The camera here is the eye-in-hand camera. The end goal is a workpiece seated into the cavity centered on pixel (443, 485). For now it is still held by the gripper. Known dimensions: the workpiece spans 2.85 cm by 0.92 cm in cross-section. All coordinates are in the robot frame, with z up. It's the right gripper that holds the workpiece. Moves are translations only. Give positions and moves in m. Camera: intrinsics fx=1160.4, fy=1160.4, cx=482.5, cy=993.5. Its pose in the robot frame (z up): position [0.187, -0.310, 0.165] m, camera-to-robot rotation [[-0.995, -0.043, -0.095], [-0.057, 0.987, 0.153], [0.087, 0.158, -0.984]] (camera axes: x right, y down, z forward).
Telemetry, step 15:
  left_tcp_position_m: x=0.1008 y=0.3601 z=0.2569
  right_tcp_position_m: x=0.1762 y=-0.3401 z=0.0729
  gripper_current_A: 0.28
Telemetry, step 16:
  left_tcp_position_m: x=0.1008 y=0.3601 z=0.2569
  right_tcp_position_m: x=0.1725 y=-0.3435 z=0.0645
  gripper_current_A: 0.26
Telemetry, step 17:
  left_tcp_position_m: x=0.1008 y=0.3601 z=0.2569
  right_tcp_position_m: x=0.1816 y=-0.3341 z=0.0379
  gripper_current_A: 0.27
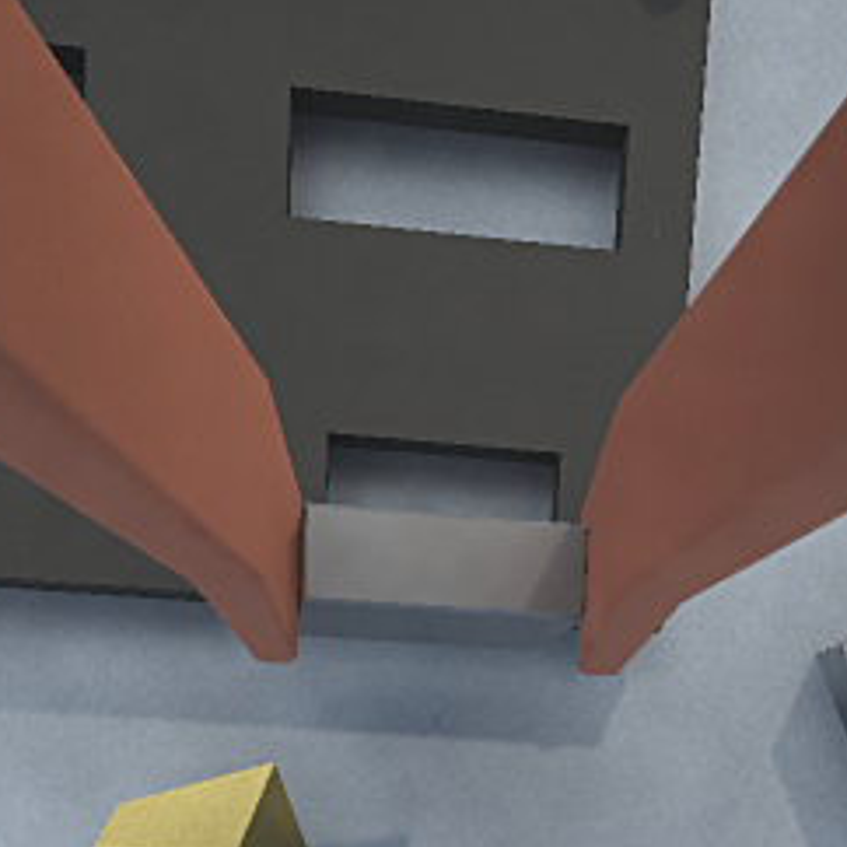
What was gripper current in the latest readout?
0.27 A

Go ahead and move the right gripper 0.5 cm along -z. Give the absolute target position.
x=0.1816 y=-0.3341 z=0.0329

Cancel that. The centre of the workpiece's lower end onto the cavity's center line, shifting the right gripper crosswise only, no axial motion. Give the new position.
x=0.1786 y=-0.3507 z=0.0379
